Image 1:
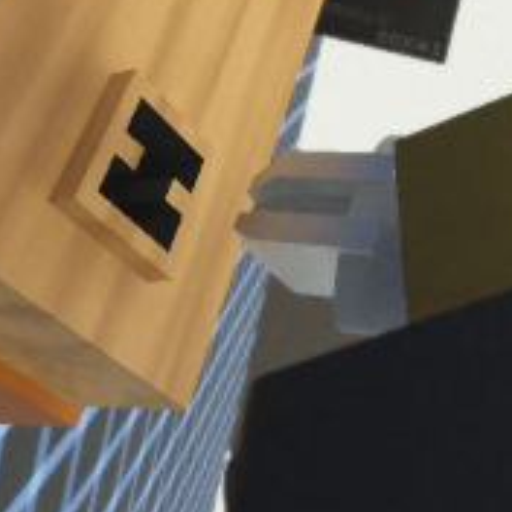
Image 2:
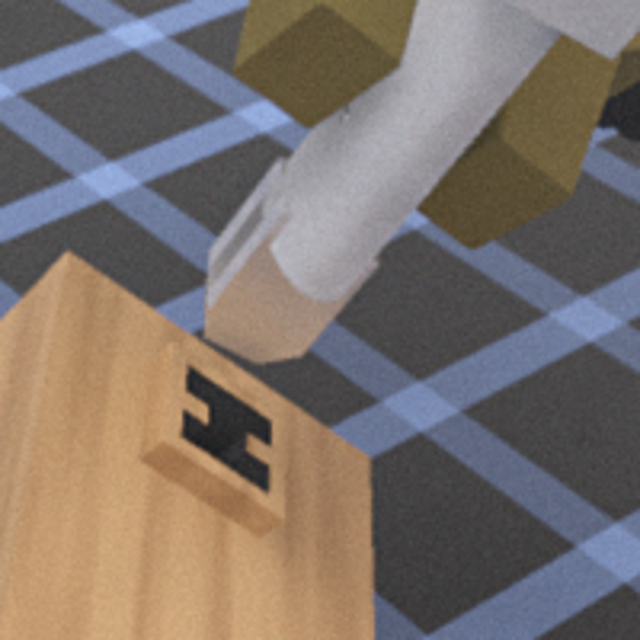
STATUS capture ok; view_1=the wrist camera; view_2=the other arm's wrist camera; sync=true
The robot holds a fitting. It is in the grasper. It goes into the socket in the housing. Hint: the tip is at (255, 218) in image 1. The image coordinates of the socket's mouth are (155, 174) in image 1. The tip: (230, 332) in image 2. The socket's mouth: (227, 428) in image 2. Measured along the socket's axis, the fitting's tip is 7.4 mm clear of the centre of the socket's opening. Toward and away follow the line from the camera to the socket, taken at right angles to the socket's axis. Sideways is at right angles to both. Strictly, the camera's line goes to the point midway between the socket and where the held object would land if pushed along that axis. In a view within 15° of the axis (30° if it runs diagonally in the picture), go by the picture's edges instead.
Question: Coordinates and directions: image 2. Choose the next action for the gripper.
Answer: Tilt the fitting's back end 9° down in the image, pivoting on its tip. Shift the fitting 6.2 mm down in the image and 1.8 mm away from the camera. Then guide it straight in.
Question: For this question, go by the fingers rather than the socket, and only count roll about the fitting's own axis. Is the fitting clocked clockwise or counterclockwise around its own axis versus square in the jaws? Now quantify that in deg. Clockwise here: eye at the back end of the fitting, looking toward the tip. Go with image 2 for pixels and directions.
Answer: 0°
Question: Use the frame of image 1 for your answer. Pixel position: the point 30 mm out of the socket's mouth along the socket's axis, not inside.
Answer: (463, 135)
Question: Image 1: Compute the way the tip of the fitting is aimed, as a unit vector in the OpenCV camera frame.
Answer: [-0.90, 0.02, 0.43]
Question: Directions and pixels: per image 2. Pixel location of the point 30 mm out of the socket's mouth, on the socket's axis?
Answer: (490, 213)
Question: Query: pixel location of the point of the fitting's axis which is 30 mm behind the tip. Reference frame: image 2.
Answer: (456, 48)
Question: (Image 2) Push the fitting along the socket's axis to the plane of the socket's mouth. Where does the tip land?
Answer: (173, 382)
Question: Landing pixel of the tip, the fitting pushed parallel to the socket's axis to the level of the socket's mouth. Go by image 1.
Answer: (190, 224)
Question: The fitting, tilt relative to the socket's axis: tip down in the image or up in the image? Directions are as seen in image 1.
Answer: up
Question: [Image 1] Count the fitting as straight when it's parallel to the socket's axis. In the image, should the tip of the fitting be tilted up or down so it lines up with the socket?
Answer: down
